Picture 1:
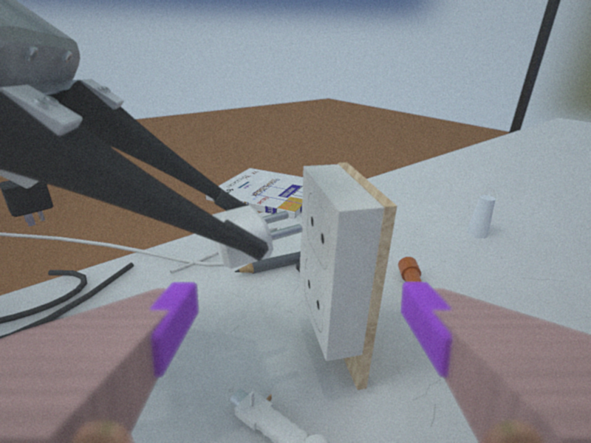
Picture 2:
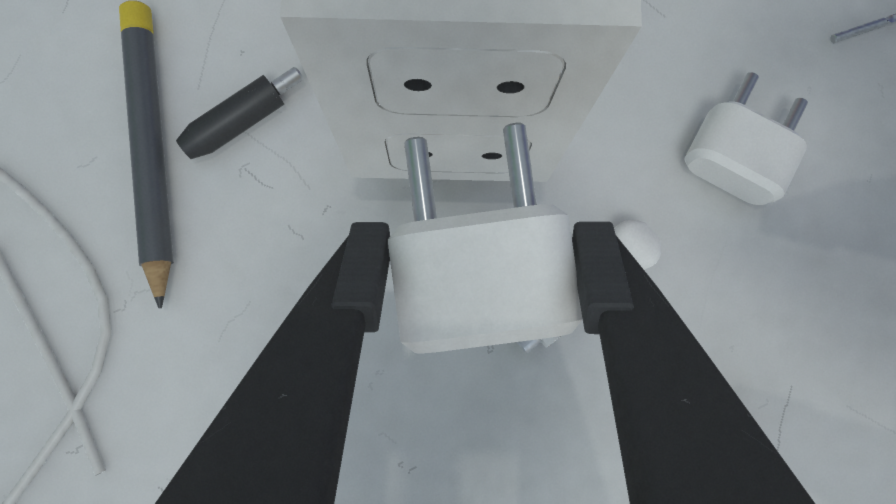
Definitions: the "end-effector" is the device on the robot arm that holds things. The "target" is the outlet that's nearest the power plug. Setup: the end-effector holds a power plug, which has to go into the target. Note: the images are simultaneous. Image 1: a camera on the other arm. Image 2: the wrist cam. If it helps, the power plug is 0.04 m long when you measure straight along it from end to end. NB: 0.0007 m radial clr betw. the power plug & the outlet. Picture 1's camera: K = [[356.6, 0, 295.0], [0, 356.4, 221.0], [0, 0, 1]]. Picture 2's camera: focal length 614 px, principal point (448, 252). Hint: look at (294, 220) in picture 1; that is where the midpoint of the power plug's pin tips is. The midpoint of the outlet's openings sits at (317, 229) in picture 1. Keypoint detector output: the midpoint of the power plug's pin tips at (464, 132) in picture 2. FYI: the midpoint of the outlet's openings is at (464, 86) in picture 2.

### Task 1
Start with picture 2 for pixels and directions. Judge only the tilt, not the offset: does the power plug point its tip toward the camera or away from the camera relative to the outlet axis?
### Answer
Toward
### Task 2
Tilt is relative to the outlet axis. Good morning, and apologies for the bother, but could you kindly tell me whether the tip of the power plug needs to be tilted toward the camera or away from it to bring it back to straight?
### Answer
Away
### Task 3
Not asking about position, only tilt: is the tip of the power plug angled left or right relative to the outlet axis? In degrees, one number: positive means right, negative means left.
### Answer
-8
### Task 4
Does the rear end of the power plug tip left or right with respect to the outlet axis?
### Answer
Right
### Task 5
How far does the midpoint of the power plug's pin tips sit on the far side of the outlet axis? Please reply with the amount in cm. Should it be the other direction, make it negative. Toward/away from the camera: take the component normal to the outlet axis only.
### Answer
-0.64
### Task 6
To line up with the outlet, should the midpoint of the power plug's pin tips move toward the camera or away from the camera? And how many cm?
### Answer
0.64 cm away
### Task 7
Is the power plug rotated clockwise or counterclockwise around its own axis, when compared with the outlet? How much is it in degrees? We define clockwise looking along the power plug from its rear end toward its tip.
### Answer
4° counterclockwise
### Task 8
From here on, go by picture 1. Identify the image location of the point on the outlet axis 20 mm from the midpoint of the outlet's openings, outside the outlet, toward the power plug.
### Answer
(279, 233)
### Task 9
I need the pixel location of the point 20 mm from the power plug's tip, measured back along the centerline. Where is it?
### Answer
(256, 231)
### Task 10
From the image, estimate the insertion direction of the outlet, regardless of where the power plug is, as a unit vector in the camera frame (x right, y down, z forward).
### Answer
[0.97, -0.09, 0.21]
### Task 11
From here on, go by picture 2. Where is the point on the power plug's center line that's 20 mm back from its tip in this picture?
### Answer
(478, 235)
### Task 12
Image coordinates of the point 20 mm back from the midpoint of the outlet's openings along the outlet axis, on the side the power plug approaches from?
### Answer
(462, 180)
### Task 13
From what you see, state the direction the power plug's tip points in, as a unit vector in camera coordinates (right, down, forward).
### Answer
[-0.13, -0.99, 0.06]
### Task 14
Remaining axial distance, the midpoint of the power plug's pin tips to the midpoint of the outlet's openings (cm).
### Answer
1.24 cm
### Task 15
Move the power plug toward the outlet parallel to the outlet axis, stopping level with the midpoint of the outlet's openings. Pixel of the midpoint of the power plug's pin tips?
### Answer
(465, 71)
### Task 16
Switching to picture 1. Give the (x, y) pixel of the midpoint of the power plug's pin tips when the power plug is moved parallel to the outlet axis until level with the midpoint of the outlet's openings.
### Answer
(317, 218)
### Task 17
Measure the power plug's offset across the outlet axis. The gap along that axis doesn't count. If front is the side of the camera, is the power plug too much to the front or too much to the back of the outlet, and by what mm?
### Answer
Too much to the front, 3.0 mm.
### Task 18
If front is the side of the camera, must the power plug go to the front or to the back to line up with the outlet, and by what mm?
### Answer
To the back, 3.0 mm.
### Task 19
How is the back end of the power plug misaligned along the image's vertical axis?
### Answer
Tilted down
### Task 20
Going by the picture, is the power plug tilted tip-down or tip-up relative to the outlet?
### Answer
tip-up
